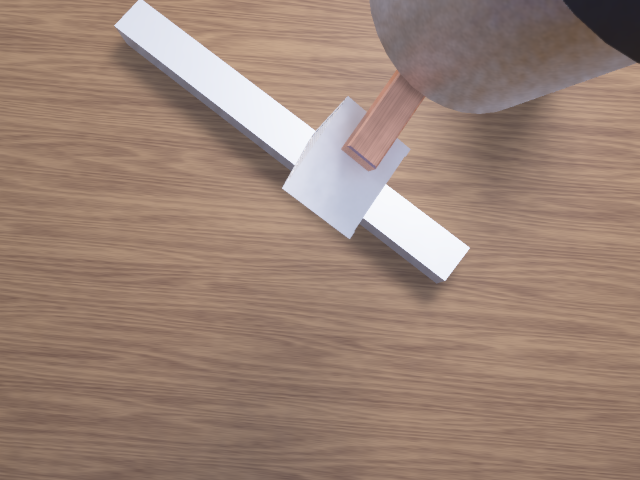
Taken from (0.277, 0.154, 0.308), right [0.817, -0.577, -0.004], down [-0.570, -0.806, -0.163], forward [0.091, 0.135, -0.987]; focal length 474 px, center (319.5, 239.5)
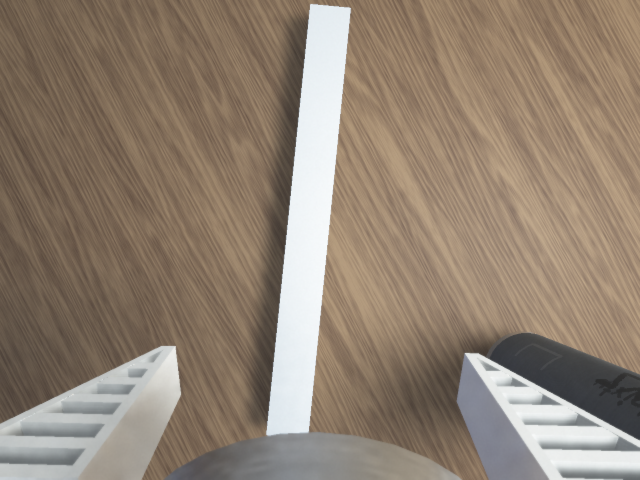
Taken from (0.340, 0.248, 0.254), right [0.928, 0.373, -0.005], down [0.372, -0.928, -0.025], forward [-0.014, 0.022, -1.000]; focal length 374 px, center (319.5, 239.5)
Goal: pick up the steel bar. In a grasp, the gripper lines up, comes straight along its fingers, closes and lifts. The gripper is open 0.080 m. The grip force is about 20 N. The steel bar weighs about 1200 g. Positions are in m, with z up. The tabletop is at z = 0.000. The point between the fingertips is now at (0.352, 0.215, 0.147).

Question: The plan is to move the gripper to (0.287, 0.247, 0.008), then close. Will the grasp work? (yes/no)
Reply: no

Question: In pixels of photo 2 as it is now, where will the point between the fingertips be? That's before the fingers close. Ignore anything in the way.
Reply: (246, 221)

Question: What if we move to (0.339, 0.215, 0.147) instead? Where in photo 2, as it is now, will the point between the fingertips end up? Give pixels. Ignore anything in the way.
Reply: (276, 357)

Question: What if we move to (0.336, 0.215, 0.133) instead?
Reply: (272, 341)

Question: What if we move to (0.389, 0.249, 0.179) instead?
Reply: (554, 339)

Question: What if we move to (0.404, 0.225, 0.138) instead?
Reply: (488, 400)
